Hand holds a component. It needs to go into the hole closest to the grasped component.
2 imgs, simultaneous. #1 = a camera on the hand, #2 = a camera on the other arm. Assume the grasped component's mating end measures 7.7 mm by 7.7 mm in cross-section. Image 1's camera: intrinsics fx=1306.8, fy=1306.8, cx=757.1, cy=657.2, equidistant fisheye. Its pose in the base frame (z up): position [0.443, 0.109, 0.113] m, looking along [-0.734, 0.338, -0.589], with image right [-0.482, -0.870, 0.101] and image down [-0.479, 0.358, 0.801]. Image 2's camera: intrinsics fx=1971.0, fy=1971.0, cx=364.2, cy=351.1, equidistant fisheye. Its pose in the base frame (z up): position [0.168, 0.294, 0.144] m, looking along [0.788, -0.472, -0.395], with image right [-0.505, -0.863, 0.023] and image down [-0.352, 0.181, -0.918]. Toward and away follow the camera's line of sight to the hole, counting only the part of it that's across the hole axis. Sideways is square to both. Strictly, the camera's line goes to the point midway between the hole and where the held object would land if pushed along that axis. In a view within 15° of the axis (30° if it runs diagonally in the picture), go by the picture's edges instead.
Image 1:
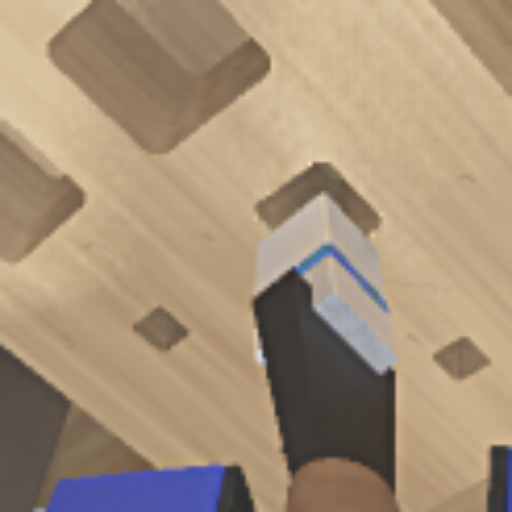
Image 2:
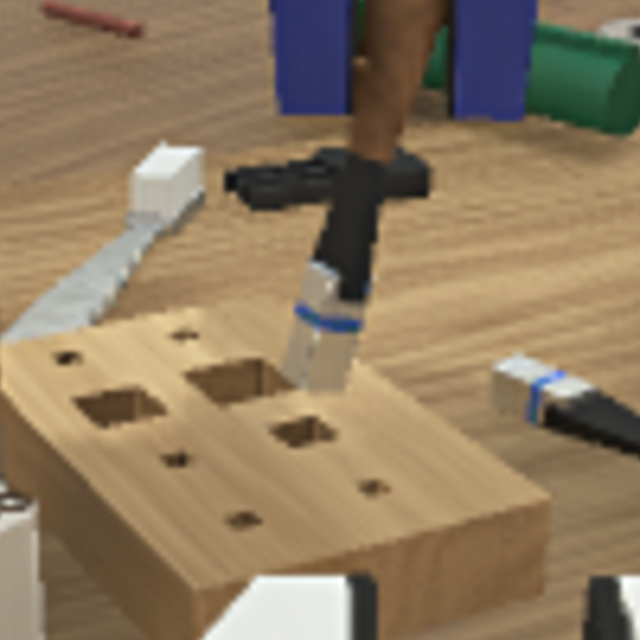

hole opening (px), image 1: (318, 216)
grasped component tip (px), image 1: (316, 248)
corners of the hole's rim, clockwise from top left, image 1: (250, 210), (323, 158), (386, 224), (314, 272)
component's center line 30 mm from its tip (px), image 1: (337, 452)
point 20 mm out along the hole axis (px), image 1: (281, 362)
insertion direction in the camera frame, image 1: [-0.10, -0.80, 0.59]
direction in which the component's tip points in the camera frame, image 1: [-0.31, -0.69, 0.65]
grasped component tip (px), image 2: (312, 384)
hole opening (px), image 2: (303, 431)
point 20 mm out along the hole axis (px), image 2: (304, 308)
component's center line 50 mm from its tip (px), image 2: (392, 60)
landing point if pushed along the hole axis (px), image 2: (311, 427)
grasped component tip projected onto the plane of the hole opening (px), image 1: (328, 201)
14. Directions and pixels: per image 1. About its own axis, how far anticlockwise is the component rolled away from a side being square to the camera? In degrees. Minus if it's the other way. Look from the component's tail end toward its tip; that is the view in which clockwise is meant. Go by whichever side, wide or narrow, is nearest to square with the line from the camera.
+34.6
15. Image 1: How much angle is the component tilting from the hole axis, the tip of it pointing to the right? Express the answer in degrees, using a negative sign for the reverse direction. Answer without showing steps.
-8.4
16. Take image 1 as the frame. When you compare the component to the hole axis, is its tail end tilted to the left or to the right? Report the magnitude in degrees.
right, 8.4°
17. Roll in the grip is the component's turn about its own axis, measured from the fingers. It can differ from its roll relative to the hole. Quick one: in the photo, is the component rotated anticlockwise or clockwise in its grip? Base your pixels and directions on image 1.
It's rotated anticlockwise in its grip.
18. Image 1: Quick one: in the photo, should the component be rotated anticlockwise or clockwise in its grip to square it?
It should be rotated clockwise in its grip.
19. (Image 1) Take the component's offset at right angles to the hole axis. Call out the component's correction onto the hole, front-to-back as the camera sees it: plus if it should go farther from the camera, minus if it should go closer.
+1.9 mm
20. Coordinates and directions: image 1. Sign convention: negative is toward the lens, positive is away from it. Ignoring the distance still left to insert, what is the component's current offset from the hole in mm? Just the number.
-1.9
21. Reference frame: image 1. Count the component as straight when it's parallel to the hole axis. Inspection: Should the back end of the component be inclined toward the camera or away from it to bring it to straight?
The back end should be inclined 11.6° away from the camera.
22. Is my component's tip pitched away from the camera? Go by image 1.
Yes.
